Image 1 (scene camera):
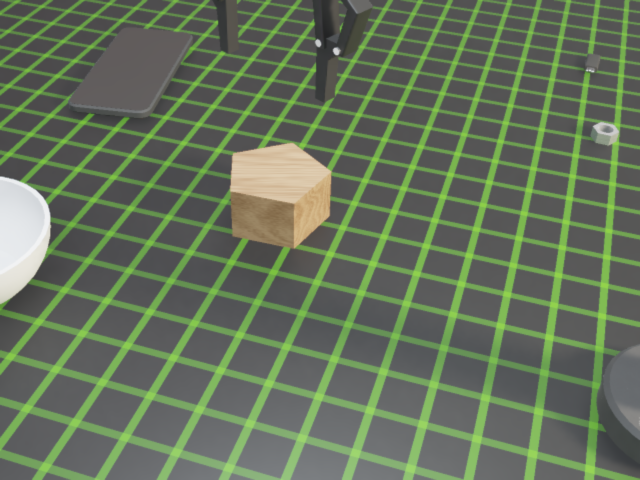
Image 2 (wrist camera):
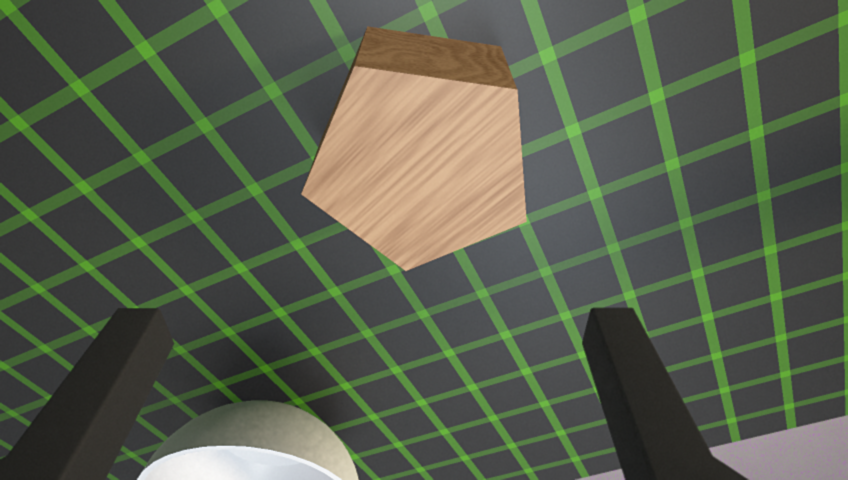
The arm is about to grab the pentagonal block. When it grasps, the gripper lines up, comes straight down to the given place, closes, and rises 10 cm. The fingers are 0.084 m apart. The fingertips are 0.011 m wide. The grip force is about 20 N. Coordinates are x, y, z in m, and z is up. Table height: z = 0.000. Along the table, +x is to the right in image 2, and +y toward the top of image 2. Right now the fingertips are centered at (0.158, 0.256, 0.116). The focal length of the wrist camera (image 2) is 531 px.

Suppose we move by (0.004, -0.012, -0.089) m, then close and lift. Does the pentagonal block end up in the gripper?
Yes.

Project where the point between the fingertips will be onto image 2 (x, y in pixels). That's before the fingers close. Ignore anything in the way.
(410, 166)

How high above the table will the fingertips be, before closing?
0.027 m
